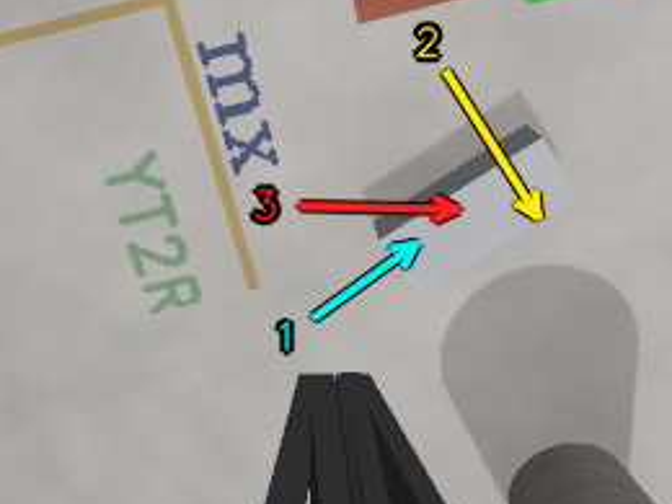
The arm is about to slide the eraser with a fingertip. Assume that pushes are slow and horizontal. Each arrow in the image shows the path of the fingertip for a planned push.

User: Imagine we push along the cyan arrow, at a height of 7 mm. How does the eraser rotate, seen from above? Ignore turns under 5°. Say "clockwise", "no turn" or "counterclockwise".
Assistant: no turn
